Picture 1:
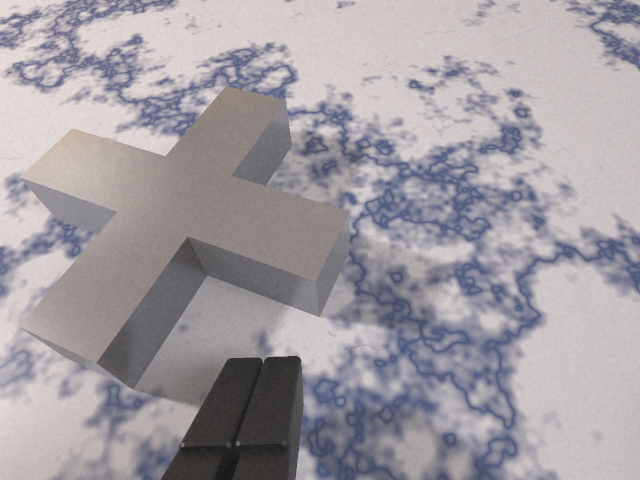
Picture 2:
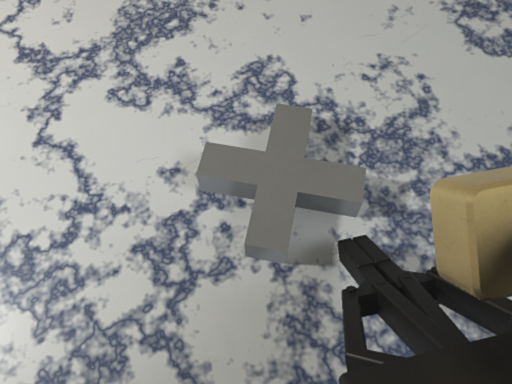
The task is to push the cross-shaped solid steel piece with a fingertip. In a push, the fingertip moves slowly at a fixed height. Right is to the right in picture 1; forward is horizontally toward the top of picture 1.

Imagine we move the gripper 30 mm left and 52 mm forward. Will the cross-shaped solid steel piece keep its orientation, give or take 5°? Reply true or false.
true

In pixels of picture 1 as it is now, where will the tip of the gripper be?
[182, 222]
